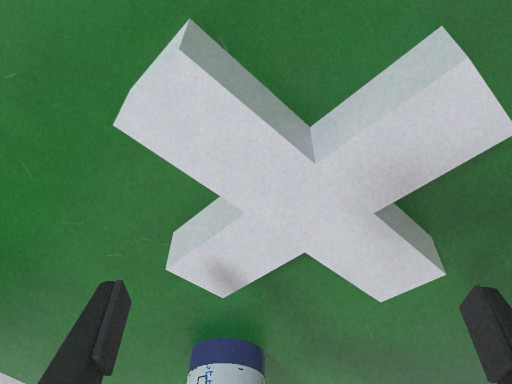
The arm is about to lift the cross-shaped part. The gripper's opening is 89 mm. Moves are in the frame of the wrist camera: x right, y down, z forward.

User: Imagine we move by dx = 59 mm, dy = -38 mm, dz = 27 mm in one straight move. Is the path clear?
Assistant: No
